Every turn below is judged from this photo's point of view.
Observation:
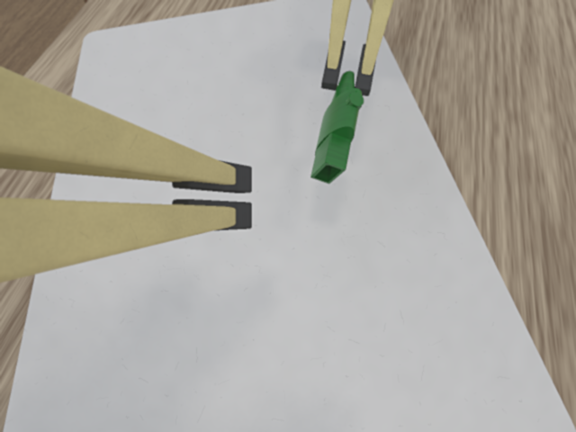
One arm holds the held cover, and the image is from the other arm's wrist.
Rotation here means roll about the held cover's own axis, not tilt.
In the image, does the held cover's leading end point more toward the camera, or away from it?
toward
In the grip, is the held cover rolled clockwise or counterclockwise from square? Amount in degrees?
clockwise, 18°
